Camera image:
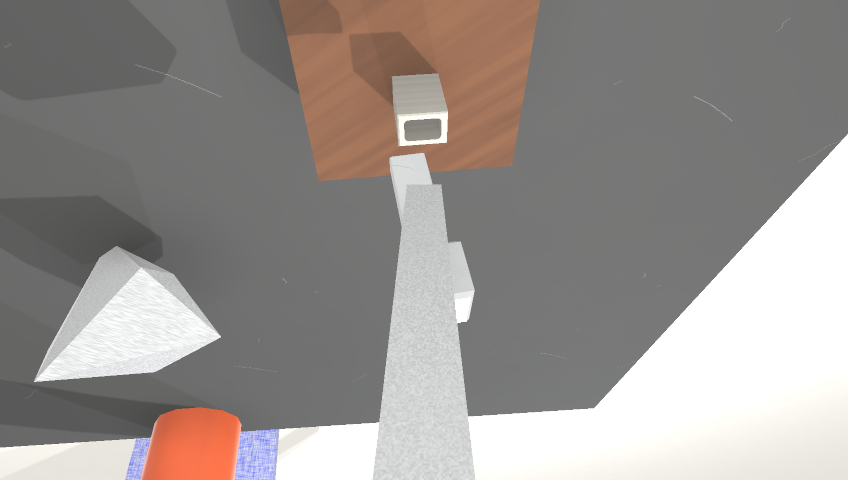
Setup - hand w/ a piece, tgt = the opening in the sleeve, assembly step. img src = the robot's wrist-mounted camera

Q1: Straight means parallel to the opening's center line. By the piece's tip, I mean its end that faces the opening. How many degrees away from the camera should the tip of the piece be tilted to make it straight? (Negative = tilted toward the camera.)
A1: 7°
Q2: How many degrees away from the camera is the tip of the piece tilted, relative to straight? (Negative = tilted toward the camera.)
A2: -7°
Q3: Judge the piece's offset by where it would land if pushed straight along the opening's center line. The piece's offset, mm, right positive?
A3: -6.0 mm
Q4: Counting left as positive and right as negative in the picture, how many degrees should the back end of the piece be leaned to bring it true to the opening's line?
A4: 3°
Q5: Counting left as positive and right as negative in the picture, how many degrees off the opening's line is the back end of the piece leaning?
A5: -3°
